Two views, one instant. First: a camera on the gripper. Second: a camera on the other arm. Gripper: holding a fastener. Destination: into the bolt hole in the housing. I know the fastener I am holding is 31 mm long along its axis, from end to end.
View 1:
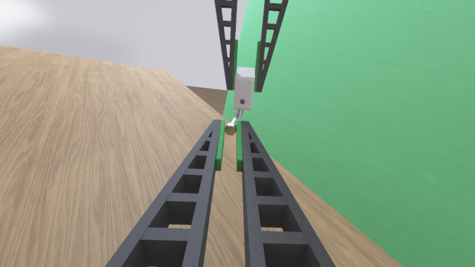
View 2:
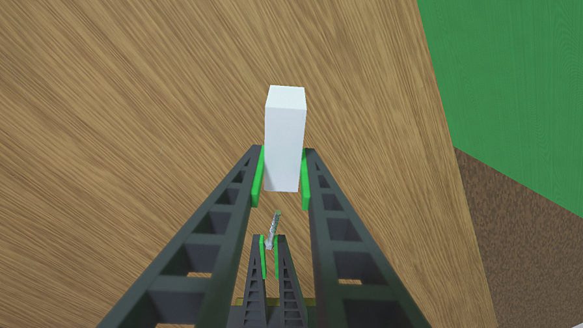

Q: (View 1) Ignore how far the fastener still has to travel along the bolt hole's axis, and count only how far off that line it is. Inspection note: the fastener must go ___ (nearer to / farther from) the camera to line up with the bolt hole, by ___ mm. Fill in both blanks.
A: Farther from, 3 mm
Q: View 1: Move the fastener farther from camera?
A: Yes
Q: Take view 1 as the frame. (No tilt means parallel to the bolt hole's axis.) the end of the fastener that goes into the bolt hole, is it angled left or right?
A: right
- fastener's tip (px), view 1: (240,111)
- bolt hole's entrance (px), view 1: (242,102)
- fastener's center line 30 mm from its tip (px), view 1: (230,130)
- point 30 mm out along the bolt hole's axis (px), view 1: (240,116)
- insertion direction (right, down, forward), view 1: [0.06, -0.47, 0.88]
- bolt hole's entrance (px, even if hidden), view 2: (280,170)
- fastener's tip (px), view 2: (277,211)
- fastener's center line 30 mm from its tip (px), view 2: (268,244)
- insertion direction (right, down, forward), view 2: [0.07, -0.83, -0.55]
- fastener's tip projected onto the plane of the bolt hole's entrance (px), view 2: (280,173)
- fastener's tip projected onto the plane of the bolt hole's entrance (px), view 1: (242,98)
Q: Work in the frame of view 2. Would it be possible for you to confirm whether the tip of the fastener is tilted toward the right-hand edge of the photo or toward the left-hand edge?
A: It is tilted toward the right-hand edge.
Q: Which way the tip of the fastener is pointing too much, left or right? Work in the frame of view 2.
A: It points too much to the right.
